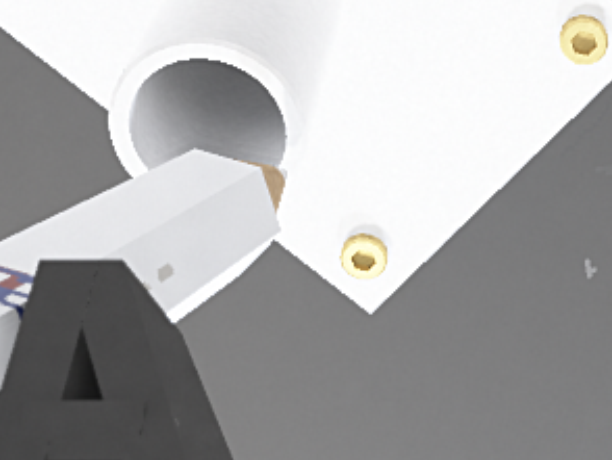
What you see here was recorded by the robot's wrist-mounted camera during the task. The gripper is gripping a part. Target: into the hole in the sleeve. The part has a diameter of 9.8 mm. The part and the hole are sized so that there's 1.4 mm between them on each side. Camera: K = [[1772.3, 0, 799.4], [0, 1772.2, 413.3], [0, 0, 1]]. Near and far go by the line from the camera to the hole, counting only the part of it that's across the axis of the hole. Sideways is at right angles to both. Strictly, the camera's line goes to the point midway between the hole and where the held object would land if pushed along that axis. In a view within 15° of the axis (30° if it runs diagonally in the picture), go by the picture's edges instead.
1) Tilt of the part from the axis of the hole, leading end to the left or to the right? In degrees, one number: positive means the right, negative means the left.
+13
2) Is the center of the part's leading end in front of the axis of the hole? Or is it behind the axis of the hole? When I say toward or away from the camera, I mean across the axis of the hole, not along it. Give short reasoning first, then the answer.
Leading end at x=281, y=173, hole at x=208, y=131
Gap along the axis ≈ 1.8 mm
Pushed straight in, it lands at x=284, y=165
Its miss has a component of 6.6 px away from the viewer
Scale that way ≈ 10.87 px/mm
Offset = 6.6 / 10.87 = 0.6 mm
Answer: Behind
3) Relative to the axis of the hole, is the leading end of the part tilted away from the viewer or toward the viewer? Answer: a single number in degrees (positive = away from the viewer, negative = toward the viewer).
+10
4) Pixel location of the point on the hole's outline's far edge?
x=186, y=195
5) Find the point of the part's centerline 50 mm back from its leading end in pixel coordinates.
x=36, y=321
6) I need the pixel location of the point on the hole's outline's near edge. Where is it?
x=230, y=64
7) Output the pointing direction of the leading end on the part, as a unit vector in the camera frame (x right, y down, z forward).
[0.00, -0.30, 0.95]
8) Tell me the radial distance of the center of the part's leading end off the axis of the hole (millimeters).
6.6 mm
